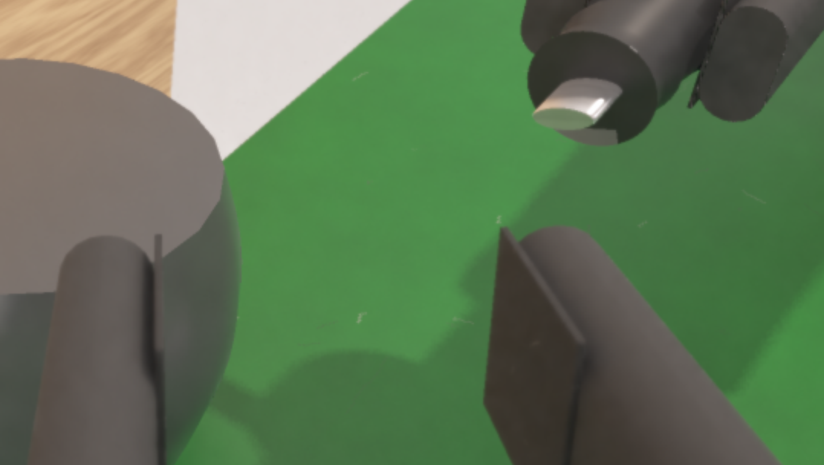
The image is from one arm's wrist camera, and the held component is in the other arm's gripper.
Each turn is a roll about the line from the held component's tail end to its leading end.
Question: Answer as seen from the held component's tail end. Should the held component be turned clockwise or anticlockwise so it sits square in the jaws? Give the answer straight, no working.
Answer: anticlockwise

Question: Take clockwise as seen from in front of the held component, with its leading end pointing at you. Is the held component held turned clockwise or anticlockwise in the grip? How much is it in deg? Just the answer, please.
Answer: 20° anticlockwise

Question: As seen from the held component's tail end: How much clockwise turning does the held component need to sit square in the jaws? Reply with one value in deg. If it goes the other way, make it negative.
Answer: -20
